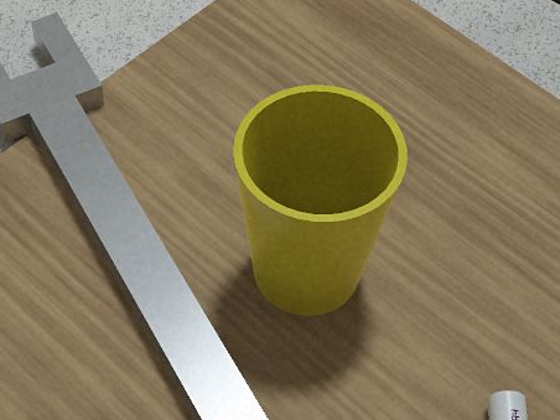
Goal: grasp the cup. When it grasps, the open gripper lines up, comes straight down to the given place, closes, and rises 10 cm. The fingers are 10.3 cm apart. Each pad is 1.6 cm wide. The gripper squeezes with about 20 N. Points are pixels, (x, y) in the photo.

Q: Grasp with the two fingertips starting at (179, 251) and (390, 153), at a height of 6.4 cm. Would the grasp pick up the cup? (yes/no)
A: yes
